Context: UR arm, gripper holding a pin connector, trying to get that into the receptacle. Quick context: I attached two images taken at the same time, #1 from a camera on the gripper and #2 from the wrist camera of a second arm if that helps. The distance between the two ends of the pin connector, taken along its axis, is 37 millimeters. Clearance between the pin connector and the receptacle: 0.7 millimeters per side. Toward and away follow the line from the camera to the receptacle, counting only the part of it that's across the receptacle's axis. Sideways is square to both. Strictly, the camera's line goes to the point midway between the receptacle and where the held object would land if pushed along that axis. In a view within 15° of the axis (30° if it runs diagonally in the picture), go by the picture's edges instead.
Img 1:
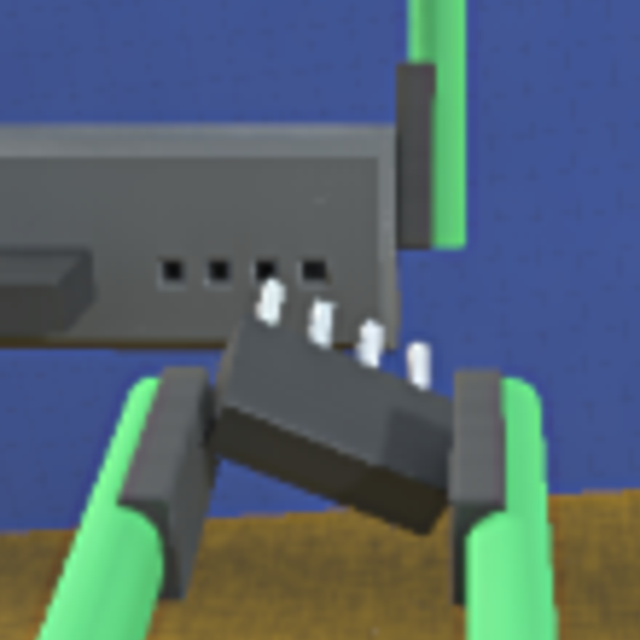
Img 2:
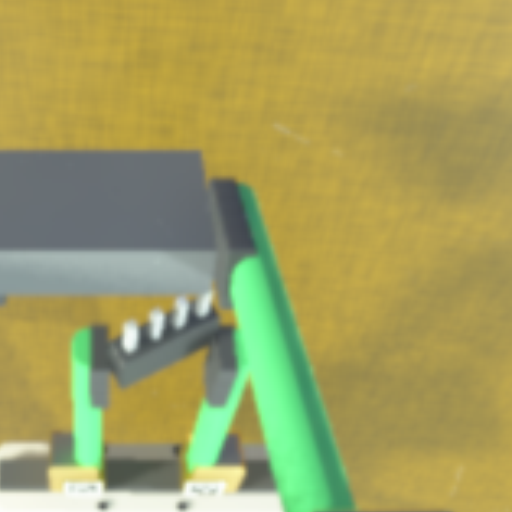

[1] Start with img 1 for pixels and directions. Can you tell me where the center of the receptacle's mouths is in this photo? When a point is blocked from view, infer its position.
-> x=241, y=273
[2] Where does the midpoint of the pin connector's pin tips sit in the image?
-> x=346, y=319
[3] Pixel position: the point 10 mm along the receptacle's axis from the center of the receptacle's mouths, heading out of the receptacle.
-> x=232, y=289
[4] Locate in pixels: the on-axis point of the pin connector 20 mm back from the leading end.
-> x=337, y=398
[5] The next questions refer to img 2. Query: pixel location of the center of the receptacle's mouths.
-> x=99, y=238
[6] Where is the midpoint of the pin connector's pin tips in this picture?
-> x=169, y=307
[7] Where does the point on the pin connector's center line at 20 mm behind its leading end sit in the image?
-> x=164, y=335
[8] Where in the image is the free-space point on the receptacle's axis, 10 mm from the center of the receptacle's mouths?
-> x=98, y=265
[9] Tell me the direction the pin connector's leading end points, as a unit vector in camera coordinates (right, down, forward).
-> [-0.02, -0.49, -0.87]
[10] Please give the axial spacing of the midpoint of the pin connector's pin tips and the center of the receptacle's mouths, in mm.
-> 26.6 mm
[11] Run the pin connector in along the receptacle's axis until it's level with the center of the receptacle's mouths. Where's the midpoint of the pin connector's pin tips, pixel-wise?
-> x=177, y=237
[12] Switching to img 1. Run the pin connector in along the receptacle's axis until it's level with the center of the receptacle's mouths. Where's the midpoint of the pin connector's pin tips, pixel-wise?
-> x=359, y=274
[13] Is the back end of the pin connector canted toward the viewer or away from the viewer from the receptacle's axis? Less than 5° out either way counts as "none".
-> away
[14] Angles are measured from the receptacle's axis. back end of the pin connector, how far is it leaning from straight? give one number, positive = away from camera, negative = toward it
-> +15°
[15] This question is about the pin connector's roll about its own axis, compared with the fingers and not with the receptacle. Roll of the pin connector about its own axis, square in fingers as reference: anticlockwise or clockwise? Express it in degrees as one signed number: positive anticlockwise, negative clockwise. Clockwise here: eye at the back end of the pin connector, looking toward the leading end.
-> -27
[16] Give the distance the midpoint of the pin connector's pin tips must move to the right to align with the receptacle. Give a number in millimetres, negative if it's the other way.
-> -18.0
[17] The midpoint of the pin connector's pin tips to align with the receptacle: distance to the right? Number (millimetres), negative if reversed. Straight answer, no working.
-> -18.0
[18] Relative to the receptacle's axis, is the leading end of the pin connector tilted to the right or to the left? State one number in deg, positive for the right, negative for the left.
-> -7
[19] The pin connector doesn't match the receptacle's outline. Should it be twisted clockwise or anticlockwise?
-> anticlockwise
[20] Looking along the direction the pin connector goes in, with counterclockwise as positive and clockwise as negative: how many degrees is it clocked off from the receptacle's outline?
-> -27°
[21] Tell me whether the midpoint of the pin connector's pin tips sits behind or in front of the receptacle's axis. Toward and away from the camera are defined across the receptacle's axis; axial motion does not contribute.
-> in front
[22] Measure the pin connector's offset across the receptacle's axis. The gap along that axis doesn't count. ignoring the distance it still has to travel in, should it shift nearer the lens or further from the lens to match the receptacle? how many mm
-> further from the lens, 8.2 mm
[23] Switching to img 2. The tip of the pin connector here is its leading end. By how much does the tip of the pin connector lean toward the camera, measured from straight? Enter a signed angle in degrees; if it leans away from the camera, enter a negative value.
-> 16°
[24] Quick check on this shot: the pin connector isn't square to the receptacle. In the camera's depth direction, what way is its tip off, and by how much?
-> Toward the camera, 16°
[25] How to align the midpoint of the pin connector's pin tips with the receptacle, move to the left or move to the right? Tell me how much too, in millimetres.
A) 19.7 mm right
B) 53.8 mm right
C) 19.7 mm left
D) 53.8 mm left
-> C
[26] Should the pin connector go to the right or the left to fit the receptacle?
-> It should go to the left.
